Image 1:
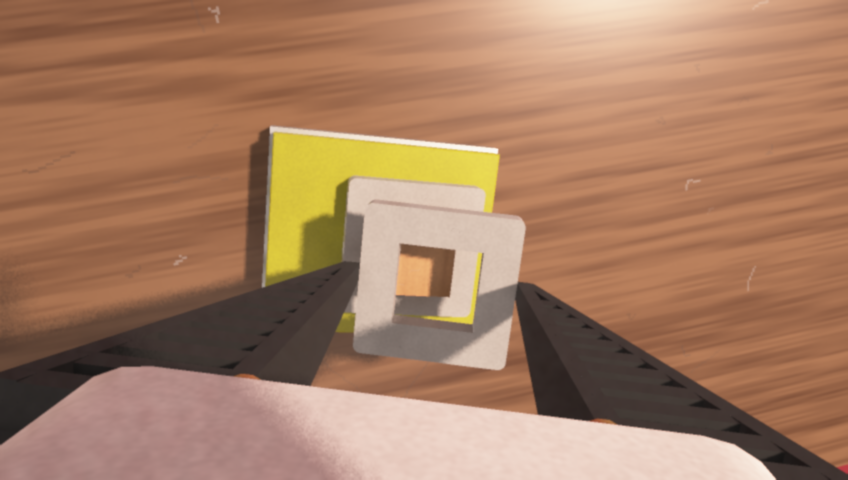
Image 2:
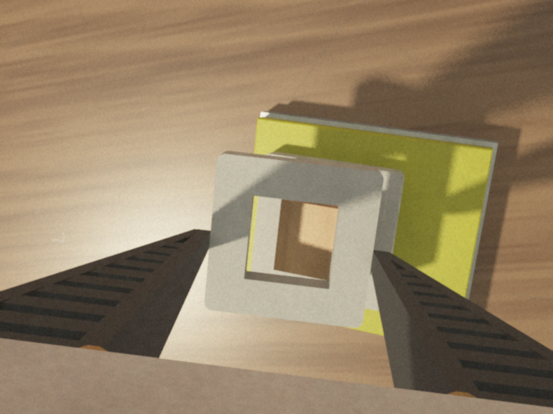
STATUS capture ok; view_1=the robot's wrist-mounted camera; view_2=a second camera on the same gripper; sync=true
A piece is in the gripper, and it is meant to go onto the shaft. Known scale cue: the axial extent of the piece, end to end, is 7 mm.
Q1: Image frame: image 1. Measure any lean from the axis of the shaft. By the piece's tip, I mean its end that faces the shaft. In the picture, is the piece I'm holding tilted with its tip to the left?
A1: No

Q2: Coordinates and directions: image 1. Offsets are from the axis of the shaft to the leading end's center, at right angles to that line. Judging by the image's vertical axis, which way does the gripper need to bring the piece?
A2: Up

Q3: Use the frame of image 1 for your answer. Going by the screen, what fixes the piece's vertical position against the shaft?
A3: Bring it higher

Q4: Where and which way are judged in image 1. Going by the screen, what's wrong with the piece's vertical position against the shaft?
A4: It's low

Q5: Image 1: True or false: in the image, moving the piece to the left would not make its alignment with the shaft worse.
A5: True

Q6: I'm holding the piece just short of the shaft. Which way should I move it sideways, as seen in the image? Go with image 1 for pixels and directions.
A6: Left.
